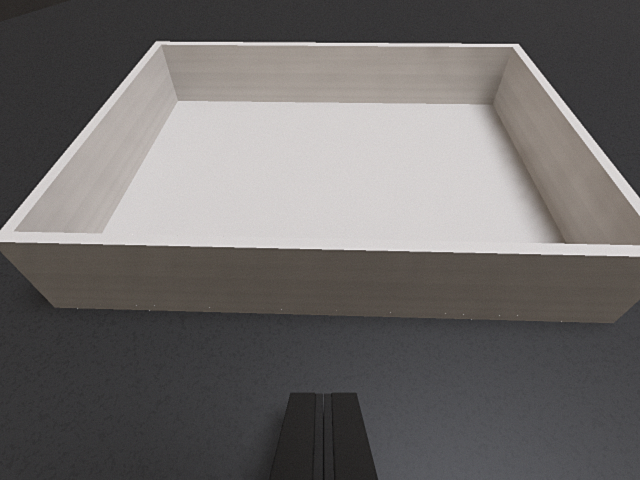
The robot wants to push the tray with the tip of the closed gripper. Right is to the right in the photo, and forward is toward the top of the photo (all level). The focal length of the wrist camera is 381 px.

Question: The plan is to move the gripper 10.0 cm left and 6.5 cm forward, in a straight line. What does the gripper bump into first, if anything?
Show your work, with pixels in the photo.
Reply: Path of the gripper's tip: (323, 417) to (55, 235)
Height above the table: 0.9 cm to 0.9 cm
After 6.1 cm, a finger hits the tray at (185, 286).
Answer: The tray

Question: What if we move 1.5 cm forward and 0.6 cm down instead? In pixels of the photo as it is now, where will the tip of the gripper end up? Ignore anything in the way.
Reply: (323, 370)

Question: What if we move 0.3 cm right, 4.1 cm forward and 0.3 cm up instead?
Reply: (332, 282)

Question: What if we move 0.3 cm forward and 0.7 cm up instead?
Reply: (323, 395)
